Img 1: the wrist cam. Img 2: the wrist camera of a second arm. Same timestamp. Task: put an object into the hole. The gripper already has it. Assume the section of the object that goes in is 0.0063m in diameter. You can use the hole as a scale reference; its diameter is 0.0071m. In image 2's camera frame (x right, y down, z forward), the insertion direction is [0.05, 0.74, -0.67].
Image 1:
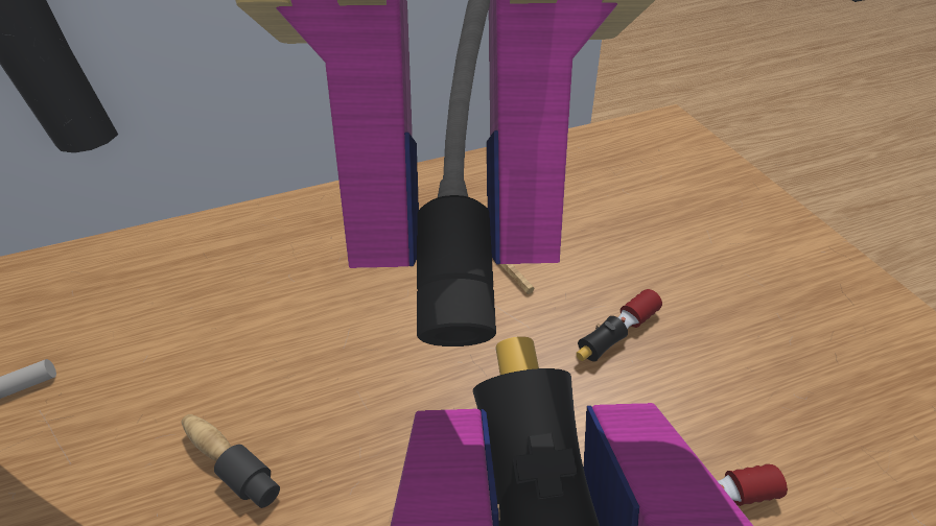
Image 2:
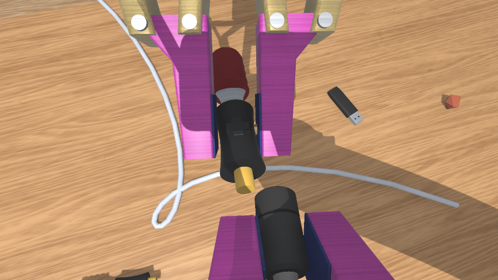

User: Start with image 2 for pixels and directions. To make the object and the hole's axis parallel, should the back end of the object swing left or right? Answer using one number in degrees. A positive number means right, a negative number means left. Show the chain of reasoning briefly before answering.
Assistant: Leading end at (245, 189)
50 mm back along its center line: (229, 84)
If it were straight, that would be at (240, 91)
The difference has a component of 10.0 px left
At about 2.31 px/mm, that's 10.0 / 2.31 = 4.3 mm
Its back end leans asin(4.3 / 50) = 5° that way, so its leading end points right
Final answer: +5
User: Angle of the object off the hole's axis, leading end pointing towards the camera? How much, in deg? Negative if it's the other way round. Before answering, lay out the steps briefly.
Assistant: Leading end at (245, 189)
50 mm back along its center line: (229, 84)
If it were straight, that would be at (240, 91)
The difference has a component of 8.4 px closer to the camera
At about 1.86 px/mm, that's 8.4 / 1.86 = 4.5 mm
Its back end leans asin(4.5 / 50) = 5° that way, so its leading end points farther from the camera
Final answer: -5
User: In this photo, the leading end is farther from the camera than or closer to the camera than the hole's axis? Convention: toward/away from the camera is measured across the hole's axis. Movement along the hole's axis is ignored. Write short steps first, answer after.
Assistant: Image 2: leading end at (245, 189), hole at (275, 196)
Image 1: leading end at (514, 343), hole at (456, 337)
Let g be the gap along the axis, d the offset away from image 2's camera, and s the offset to the right in image 2
s ≈ -9.1 mm
In image 2 it looks 3.2 mm out along the axis: 0.87 g - 0.5 d - 0.03 s = 3.2
In image 1 it looks 1.3 mm out along the axis: 0.96 g + 0.27 d - 0.03 s = 1.3
Solving: g = 1.8 mm, d = -2.7 mm
Final answer: closer
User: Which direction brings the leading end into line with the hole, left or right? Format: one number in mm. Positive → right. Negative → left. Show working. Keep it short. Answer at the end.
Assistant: Leading end at (245, 189), hole at (275, 196)
Gap along the axis ≈ 1.9 mm
Pushed straight in, it lands at (246, 194)
Its miss has a component of 28.5 px left
Scale that way ≈ 3.13 px/mm
Offset = 28.5 / 3.13 = 9.1 mm
Final answer: +9.1
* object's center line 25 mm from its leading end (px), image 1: (544, 511)
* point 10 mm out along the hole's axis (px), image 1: (458, 398)
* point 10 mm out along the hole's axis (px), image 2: (271, 171)
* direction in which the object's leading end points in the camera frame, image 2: [0.15, 0.79, -0.60]
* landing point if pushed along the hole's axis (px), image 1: (513, 332)
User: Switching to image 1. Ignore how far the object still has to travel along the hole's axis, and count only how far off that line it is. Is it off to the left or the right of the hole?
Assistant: right
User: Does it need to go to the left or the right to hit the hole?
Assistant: left
